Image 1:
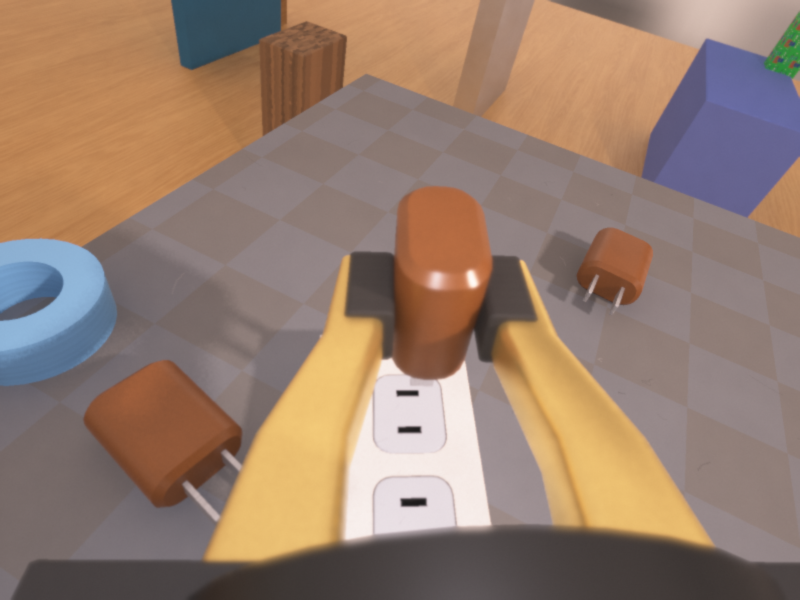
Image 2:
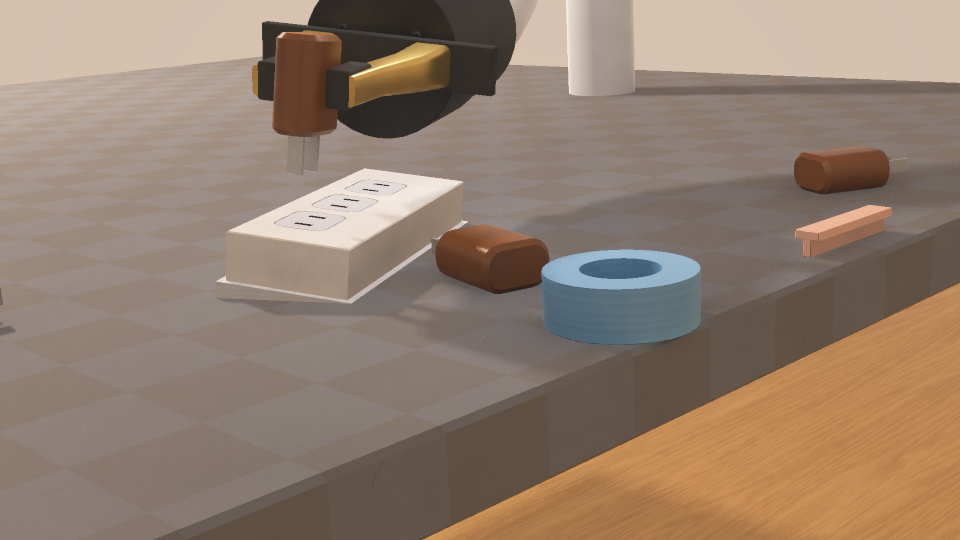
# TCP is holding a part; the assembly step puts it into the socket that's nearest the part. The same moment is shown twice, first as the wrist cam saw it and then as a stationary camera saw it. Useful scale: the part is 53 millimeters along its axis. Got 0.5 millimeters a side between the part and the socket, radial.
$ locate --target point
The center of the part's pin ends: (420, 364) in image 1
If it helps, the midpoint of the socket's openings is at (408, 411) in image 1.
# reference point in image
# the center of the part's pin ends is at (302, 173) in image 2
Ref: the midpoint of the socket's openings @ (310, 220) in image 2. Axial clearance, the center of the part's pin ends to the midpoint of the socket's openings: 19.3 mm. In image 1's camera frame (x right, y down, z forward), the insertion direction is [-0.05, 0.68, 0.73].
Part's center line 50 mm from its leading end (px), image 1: (442, 236)
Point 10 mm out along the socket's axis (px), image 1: (410, 393)
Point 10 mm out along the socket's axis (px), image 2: (311, 195)
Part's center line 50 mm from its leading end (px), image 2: (309, 41)
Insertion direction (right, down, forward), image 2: [-0.07, 0.96, 0.28]
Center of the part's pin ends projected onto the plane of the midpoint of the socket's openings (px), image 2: (301, 221)
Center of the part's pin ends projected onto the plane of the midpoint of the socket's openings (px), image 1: (415, 400)
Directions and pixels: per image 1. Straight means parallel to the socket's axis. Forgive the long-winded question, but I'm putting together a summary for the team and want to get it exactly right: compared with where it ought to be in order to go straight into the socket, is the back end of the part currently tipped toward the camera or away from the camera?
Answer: Toward
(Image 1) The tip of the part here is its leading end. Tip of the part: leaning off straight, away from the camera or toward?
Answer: Away
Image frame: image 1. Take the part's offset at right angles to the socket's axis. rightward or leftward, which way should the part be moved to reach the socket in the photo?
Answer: leftward
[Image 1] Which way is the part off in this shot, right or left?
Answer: It's off to the right.
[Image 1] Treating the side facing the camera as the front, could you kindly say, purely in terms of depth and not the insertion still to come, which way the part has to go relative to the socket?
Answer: Toward the front
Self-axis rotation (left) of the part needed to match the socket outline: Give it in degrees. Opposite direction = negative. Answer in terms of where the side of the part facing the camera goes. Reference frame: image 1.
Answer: -2
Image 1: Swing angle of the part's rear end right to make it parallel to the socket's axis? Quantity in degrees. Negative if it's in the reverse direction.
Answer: -1
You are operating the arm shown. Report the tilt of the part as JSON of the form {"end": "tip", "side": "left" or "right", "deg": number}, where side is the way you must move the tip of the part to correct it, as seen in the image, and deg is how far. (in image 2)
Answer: {"end": "tip", "side": "right", "deg": 2}
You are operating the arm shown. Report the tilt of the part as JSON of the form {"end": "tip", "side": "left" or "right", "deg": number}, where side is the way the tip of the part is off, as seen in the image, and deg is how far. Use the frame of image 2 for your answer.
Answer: {"end": "tip", "side": "left", "deg": 2}
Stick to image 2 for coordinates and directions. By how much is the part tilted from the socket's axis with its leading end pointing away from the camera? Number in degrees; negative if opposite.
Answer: -4
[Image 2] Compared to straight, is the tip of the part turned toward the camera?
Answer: Yes
